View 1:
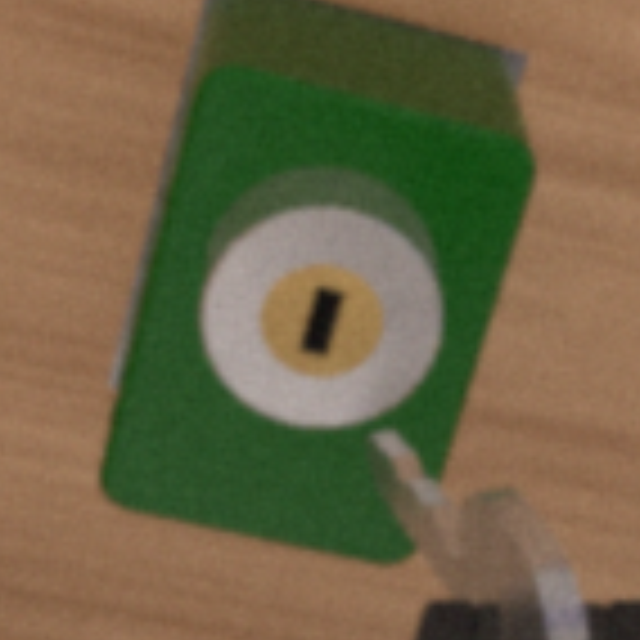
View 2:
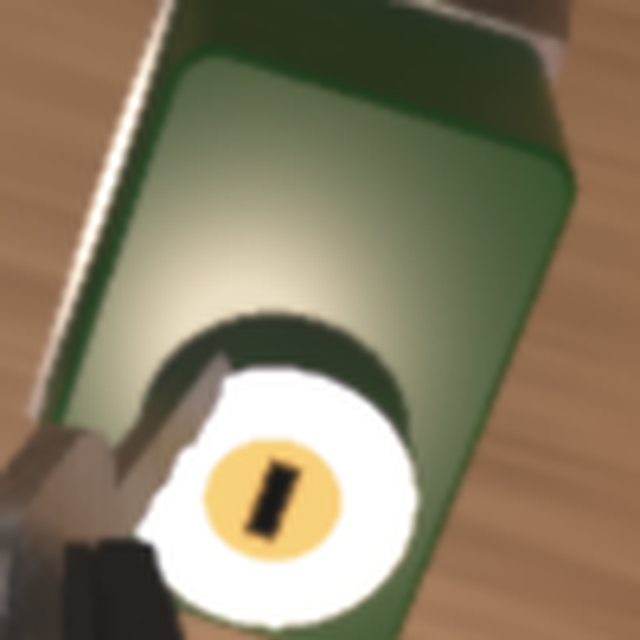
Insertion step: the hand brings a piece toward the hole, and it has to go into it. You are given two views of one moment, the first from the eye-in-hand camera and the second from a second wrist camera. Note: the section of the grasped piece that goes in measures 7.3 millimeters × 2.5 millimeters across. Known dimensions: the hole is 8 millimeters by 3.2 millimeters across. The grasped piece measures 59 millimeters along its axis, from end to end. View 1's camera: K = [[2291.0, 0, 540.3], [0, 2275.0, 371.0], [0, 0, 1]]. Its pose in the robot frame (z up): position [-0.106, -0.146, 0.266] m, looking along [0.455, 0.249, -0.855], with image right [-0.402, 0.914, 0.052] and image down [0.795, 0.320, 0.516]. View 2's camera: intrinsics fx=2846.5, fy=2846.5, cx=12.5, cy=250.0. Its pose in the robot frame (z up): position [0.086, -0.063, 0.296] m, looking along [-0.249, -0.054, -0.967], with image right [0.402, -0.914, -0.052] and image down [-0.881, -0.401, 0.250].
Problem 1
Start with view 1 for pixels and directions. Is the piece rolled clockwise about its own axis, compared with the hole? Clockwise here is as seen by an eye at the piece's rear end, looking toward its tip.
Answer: no
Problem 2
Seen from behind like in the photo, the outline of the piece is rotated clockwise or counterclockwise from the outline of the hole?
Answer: counterclockwise
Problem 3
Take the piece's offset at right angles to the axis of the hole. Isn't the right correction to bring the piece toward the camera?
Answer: Yes
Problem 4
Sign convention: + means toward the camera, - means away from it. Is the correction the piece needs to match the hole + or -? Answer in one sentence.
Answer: The correction is +.
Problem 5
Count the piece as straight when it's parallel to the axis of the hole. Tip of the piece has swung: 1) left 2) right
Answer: 1
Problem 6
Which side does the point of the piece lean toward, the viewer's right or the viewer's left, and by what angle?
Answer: The viewer's left, 15°
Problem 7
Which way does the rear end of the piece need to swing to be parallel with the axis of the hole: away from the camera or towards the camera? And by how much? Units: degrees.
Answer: away, 1°
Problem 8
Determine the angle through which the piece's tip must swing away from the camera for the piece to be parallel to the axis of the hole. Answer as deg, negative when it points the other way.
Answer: -1
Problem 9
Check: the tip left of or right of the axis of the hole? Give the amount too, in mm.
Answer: right, 5.6 mm
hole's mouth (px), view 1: (321, 321)
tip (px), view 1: (377, 442)
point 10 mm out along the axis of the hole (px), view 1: (322, 358)
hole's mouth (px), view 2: (272, 500)
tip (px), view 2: (215, 374)
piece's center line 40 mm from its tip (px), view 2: (63, 579)
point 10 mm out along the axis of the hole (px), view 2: (272, 551)
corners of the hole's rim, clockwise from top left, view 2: (270, 457), (303, 468), (275, 542), (242, 532)
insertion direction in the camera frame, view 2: [0.09, -0.36, 0.93]
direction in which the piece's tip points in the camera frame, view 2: [0.35, -0.35, 0.87]
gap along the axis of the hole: 2.8 mm
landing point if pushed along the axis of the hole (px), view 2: (215, 362)
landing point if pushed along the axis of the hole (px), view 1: (376, 431)
